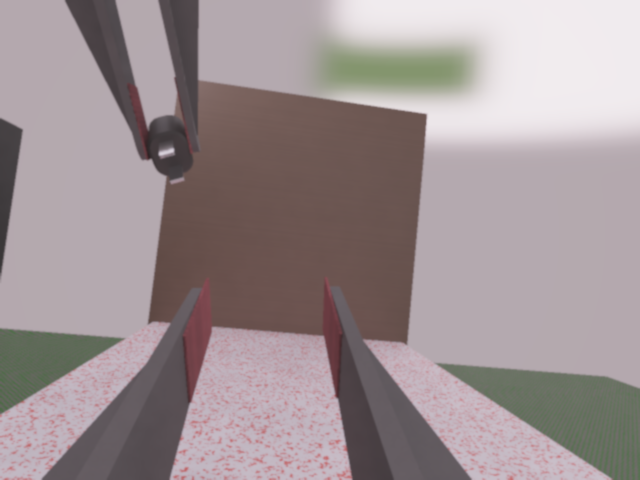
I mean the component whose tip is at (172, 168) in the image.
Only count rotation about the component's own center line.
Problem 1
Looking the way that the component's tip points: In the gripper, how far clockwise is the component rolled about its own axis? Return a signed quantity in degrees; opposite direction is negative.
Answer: 5
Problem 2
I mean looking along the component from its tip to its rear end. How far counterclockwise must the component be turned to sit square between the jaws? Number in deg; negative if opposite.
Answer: -5
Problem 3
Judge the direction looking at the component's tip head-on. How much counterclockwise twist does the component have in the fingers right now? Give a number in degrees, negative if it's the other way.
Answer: 5
